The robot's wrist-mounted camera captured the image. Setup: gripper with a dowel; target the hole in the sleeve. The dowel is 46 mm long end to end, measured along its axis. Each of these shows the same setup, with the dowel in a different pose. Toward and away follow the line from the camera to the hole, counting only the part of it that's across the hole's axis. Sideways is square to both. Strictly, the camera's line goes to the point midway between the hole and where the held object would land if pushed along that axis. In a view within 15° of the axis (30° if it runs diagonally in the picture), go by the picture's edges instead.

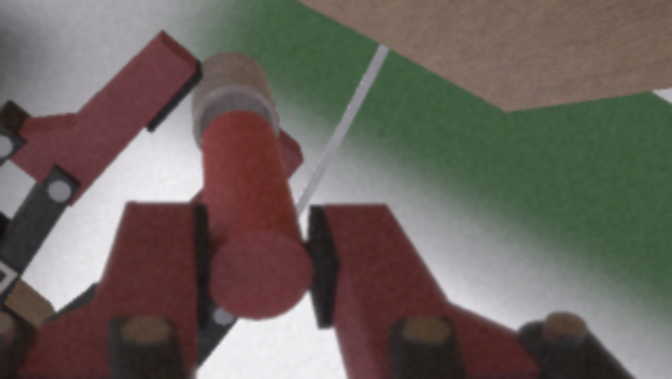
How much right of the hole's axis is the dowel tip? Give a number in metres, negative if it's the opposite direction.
0.0000
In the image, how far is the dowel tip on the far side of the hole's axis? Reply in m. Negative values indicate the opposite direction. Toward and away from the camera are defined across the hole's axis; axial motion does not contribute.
0.0000
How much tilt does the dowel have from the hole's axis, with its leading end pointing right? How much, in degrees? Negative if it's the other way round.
0

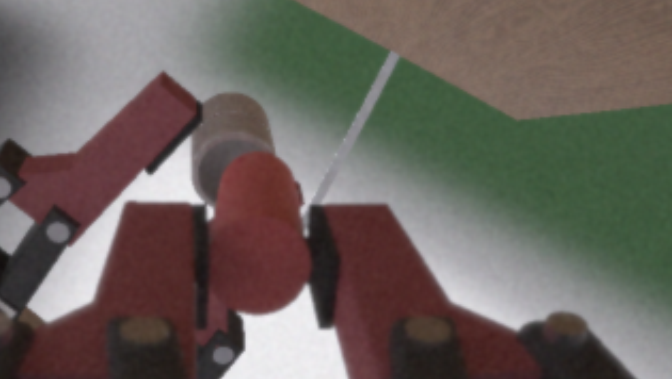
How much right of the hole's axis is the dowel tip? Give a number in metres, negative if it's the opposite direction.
0.0037
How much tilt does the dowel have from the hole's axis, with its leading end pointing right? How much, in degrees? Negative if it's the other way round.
2

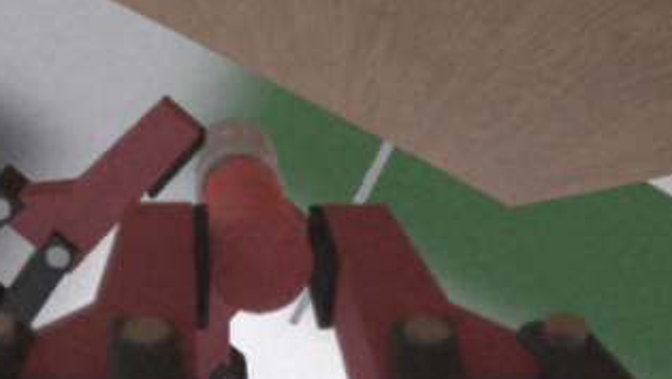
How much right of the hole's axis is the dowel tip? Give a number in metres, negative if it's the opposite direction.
0.0000
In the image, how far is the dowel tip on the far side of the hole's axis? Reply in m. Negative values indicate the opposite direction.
-0.0001

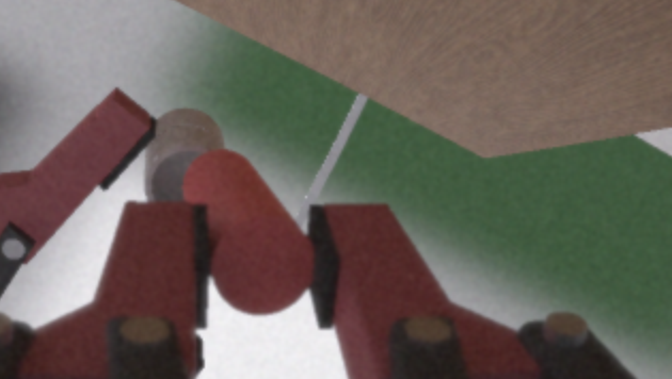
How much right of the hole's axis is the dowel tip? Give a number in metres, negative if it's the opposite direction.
0.0057
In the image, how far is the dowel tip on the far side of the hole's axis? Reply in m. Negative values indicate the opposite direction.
-0.0013
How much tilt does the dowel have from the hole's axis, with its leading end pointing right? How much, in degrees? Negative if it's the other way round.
-4

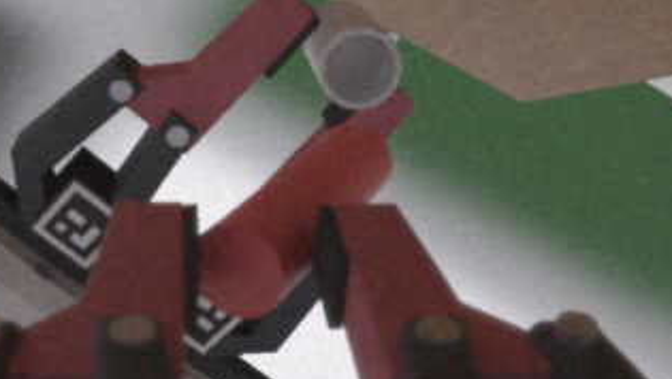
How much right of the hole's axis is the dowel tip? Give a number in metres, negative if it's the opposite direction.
-0.0088
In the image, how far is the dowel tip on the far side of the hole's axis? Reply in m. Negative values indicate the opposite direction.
0.0066
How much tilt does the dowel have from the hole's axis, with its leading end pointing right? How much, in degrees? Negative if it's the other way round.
25

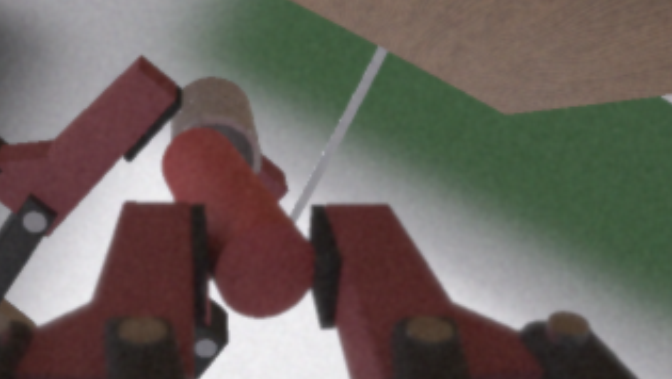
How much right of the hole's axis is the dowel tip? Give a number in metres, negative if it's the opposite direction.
-0.0030
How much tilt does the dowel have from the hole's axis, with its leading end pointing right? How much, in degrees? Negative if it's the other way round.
-10

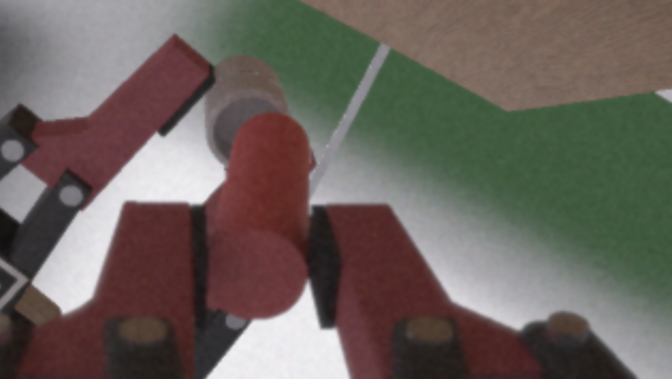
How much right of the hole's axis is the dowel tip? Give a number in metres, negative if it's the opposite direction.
0.0031
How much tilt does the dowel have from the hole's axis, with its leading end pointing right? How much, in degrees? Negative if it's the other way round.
8

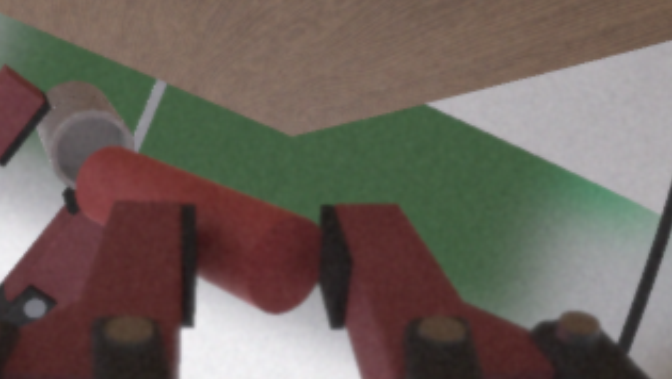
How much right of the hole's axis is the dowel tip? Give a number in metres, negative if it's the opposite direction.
0.0001
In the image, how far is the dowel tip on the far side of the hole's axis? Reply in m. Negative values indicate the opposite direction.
0.0000
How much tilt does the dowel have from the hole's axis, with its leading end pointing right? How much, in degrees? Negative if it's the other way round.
-19
